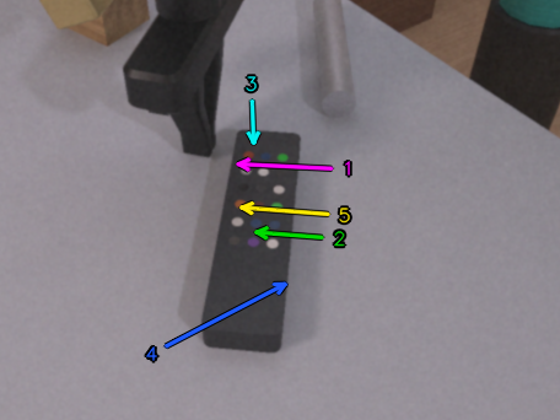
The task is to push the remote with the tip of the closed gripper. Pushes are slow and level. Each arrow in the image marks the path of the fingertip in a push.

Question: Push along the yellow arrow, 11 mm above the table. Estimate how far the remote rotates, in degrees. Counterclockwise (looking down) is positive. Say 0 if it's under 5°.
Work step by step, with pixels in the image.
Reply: The push goes from (327, 214) to (242, 207).
In the image, it goes mostly left.
The center of mass is at (256, 228).
The push's line passes above the center of mass.
Pushing left, above the center of mass, turns it counterclockwise.
Answer: 26
